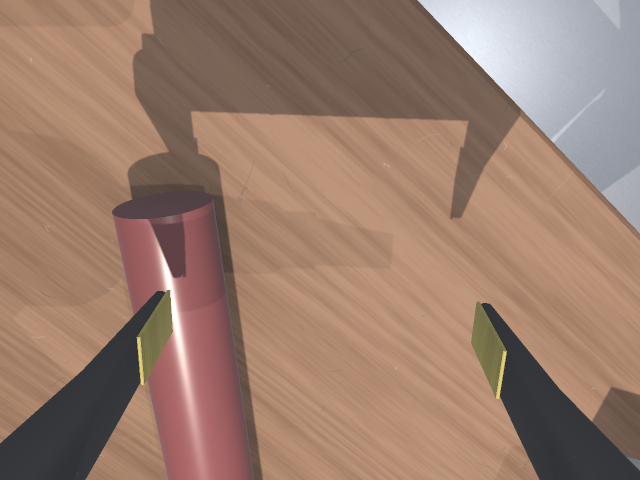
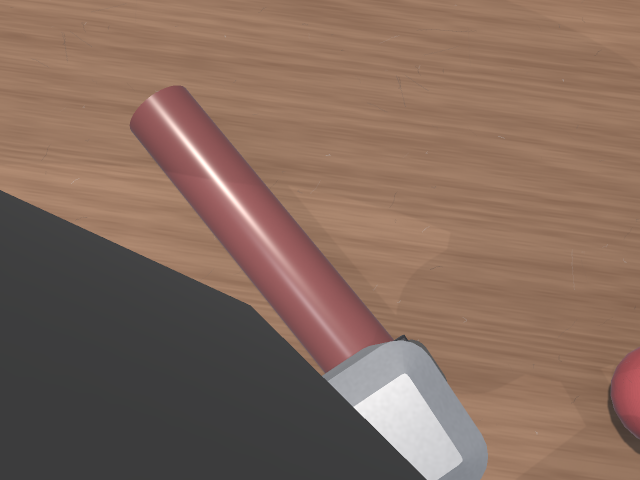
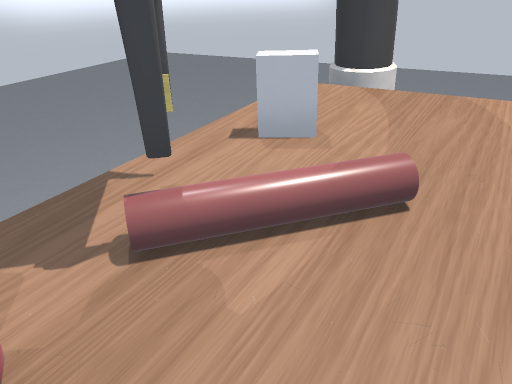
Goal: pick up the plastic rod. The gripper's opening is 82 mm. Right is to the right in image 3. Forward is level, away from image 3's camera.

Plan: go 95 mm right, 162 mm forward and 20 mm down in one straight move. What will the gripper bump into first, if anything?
The stepped solid steel block
